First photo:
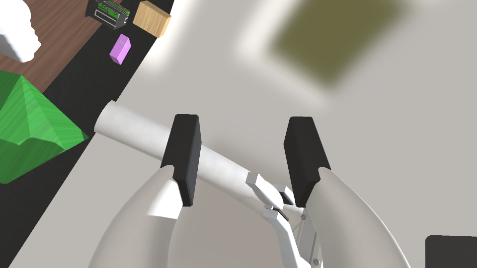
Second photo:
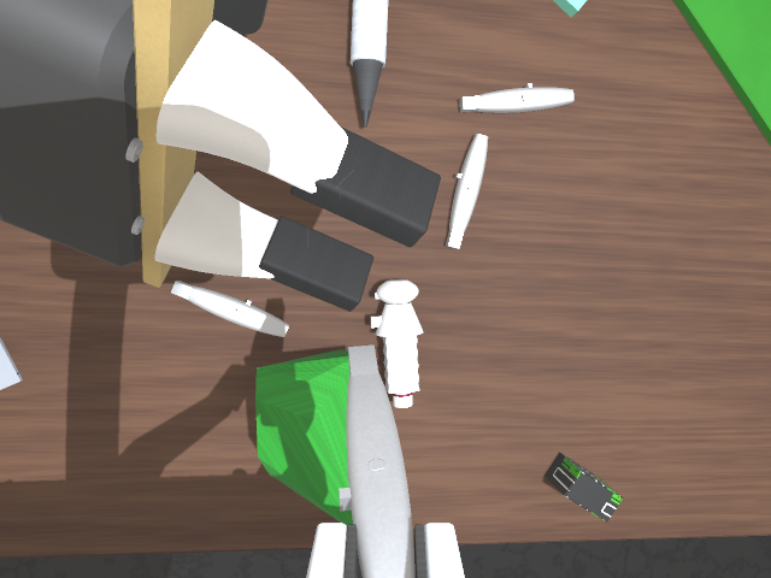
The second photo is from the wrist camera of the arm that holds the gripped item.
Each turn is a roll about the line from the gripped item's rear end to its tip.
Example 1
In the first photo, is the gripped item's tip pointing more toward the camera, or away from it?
toward
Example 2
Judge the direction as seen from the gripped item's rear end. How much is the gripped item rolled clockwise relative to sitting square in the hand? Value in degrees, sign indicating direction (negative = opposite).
1
